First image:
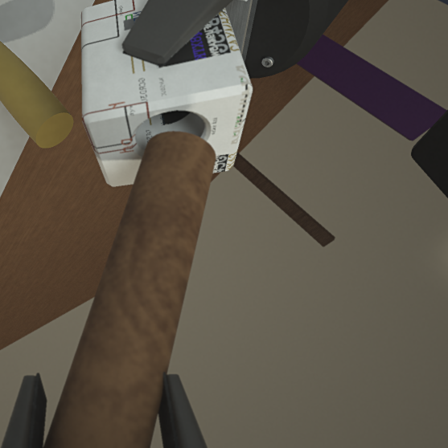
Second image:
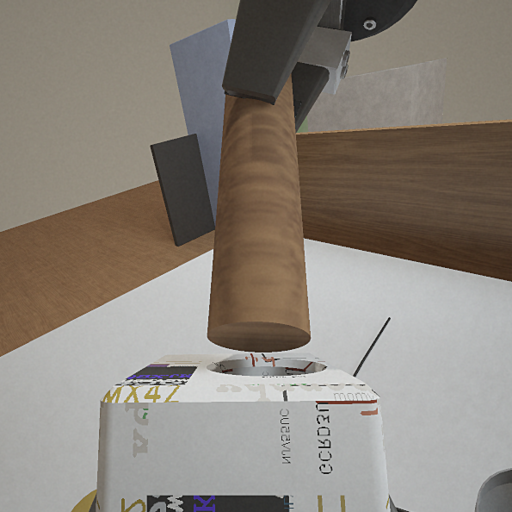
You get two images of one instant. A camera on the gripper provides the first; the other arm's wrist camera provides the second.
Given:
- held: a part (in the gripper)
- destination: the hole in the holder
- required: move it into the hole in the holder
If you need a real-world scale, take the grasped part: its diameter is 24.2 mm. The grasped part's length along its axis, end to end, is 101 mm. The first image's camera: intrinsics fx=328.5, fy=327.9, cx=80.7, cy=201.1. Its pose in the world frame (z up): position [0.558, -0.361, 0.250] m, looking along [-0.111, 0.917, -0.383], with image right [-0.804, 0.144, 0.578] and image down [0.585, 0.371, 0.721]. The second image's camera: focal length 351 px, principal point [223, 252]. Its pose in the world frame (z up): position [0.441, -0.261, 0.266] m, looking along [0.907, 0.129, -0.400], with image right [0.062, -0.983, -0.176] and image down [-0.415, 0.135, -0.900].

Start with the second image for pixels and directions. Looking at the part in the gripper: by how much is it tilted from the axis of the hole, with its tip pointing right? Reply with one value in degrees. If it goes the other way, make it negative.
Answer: -2
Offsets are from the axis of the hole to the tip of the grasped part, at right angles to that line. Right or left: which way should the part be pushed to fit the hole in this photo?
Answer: It should be pushed to the right.
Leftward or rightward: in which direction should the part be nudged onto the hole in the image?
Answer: Rightward
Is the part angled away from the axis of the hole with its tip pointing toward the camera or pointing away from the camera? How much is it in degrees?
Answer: toward, 21°
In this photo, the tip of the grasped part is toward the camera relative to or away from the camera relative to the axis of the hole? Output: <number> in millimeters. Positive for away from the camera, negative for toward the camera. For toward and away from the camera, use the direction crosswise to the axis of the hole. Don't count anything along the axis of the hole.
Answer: -3
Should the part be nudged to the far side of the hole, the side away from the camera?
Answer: Yes
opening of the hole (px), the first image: [169, 138]
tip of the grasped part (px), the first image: [179, 154]
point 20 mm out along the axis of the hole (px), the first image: [177, 185]
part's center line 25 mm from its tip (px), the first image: [162, 215]
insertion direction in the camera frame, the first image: [-0.01, -0.89, 0.46]
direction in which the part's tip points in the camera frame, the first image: [0.35, -0.85, 0.40]
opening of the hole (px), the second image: [265, 365]
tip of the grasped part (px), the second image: [258, 338]
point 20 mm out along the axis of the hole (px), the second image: [262, 282]
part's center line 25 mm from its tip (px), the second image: [258, 247]
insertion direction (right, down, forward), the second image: [0.02, 0.99, -0.17]
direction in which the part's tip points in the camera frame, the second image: [-0.05, 0.86, -0.50]
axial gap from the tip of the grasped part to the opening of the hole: 6 mm
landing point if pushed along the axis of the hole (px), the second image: [259, 367]
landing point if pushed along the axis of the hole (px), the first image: [177, 139]
